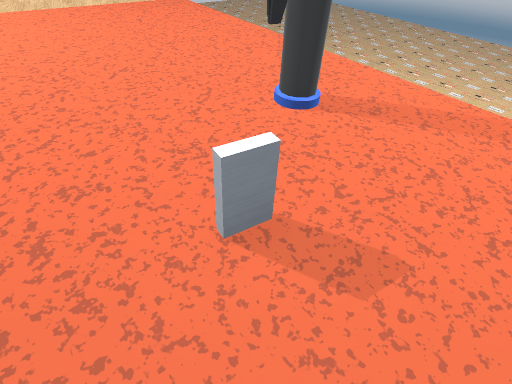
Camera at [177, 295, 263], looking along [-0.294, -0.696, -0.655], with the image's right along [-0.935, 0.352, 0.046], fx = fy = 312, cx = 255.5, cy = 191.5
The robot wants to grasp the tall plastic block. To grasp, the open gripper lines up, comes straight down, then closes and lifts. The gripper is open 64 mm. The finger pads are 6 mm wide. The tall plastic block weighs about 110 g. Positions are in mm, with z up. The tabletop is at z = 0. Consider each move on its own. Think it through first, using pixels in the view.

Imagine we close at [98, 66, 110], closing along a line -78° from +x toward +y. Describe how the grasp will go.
Open fingertips: [223, 128] and [260, 162]
Their height above the table: 110 mm
Way in: clear.
Between the pads: nothing. They close 3 mm short of it.
Answer: The fingers miss it, and close on air.

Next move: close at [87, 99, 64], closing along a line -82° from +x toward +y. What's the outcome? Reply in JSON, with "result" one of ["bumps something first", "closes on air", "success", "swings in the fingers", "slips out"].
Open fingertips: [246, 182] and [280, 225]
Their height above the table: 64 mm
Way in: a finger hits the tall plastic block at [248, 144].
Answer: {"result": "bumps something first"}

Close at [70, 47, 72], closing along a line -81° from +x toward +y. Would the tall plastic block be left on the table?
Open fingertips: [245, 146] and [276, 178]
Their height above the table: 72 mm
Way in: clear.
The fingers overlap it by 35 mm from their tips.
Width at the pads: 21 mm
Once gripped, the pads press on it head-on.
Weight: about 110 g
Center of mass: [245, 187], 23 mm horizontally from the middle of where it's gripped
The pads can hold that.
Answer: No

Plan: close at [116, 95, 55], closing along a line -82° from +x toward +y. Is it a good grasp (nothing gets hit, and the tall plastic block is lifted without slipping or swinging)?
Open fingertips: [217, 193] and [246, 237]
Their height above the table: 55 mm
Way in: a finger hits the tall plastic block at [217, 147].
Answer: No
